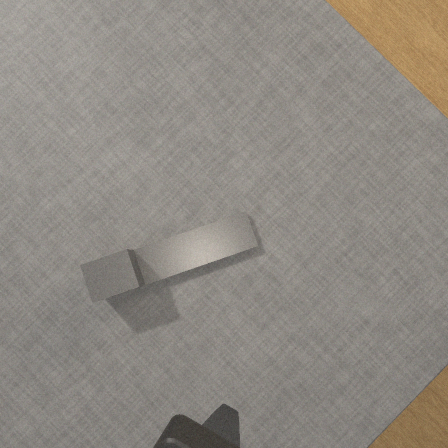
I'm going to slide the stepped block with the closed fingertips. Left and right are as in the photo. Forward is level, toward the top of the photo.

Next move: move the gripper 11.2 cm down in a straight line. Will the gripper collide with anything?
No
